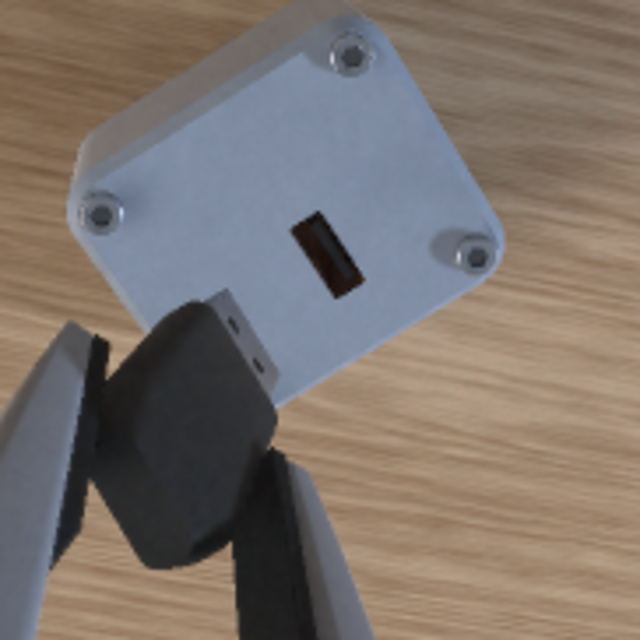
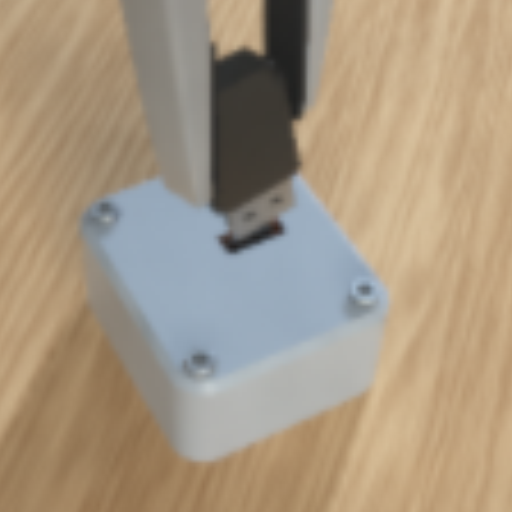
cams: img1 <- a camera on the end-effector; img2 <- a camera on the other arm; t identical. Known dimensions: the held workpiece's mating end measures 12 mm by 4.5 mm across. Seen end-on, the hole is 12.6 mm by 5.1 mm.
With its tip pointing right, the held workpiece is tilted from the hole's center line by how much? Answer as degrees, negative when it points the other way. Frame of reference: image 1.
12
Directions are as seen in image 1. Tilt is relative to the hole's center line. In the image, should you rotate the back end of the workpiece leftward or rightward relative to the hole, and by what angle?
Rightward, 12°
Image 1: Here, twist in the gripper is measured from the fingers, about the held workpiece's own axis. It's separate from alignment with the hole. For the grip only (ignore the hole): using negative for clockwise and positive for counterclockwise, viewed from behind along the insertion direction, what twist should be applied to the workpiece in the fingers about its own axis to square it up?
21°
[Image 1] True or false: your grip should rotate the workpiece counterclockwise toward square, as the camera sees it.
True
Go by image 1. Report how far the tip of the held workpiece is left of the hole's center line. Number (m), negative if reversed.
0.0139
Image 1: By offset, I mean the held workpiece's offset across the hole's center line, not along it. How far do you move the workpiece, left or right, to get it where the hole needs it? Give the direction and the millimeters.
13.9 mm right
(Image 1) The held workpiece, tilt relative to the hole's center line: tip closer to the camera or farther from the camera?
farther
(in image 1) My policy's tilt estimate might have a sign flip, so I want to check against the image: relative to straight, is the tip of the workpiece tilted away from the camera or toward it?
The tip is tilted away from the camera.
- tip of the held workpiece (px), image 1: (238, 339)
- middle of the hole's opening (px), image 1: (327, 255)
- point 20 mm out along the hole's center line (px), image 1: (354, 318)
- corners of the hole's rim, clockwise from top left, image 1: (288, 229), (320, 209), (366, 281), (335, 300)
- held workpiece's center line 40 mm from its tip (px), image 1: (147, 488)
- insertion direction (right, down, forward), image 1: [-0.07, -0.21, 0.97]
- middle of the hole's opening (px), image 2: (252, 234)
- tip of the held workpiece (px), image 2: (260, 213)
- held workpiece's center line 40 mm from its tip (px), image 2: (225, 84)
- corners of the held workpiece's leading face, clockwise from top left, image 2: (223, 221), (284, 185), (297, 205), (236, 241)
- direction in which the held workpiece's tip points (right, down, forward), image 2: [0.16, 0.42, 0.89]
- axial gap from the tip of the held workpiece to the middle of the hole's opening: 0.0217 m
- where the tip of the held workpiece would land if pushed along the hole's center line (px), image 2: (255, 293)
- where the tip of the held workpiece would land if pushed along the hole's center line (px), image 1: (226, 268)
